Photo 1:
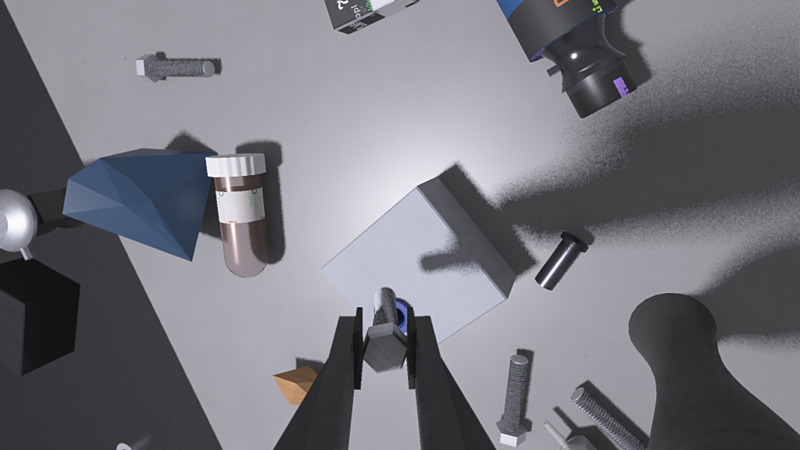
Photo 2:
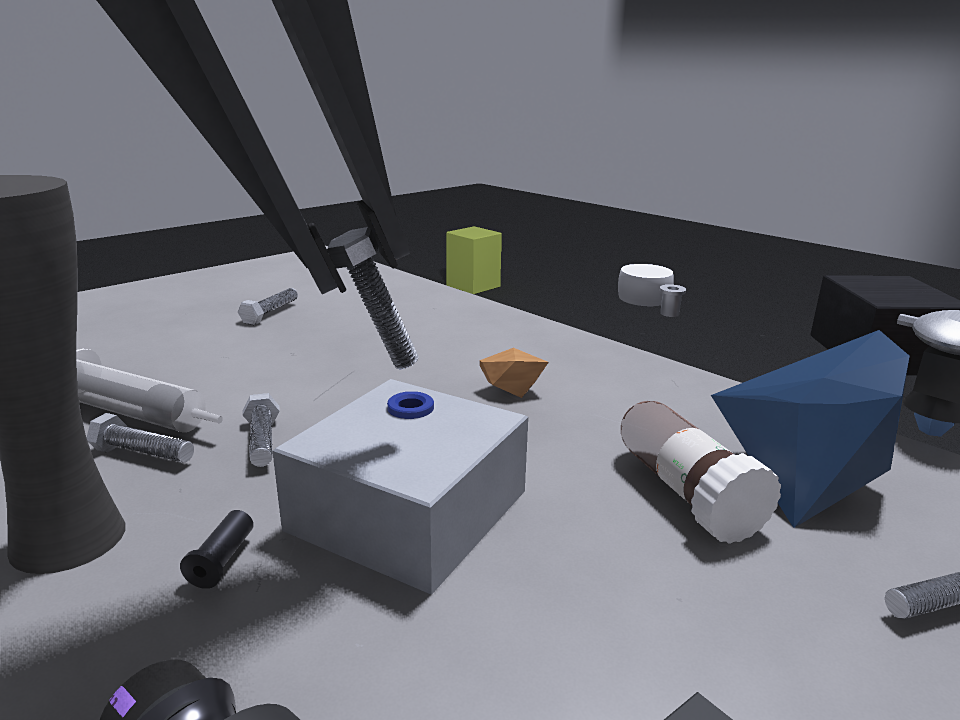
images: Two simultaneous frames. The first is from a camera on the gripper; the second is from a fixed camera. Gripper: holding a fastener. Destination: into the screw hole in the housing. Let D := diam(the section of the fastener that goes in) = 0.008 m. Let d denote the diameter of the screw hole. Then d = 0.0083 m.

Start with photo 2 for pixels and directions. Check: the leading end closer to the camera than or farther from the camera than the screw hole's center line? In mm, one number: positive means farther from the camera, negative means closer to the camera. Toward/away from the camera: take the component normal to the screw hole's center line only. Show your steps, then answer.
Photo 2: leading end at (406, 362), screw hole at (410, 400)
Photo 1: leading end at (385, 296), screw hole at (393, 317)
Let g be the gap along the axis, d the offset away from photo 2's camera, and s the offset to the right in photo 2
s ≈ -0.8 mm
In photo 2 it looks 11.5 mm out along the axis: 0.89 g + 0.45 d = 11.5
In photo 1 it looks -3.5 mm out along the axis: 0.52 g + 0.77 d + 0.36 s = -3.5
Solving: g = 22.8 mm, d = -19.6 mm
Answer: -19.6
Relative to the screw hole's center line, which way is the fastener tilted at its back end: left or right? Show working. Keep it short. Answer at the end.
Leading end at (406, 362)
30 mm back along its center line: (365, 273)
If it were straight, that would be at (404, 264)
The difference has a component of 39.3 px left
At about 3.62 px/mm, that's 39.3 / 3.62 = 10.9 mm
Its back end leans asin(10.9 / 30) = 21° that way, so its leading end points right
Answer: left
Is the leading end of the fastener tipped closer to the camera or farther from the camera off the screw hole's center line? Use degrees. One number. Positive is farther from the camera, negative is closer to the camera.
4
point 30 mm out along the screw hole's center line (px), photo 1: (364, 350)
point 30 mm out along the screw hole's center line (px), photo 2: (408, 316)
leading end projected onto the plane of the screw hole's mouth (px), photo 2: (408, 429)
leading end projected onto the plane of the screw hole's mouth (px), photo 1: (405, 277)
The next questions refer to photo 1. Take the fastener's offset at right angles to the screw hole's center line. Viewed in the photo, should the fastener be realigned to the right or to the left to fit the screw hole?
Left
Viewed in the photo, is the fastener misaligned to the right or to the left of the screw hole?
Right
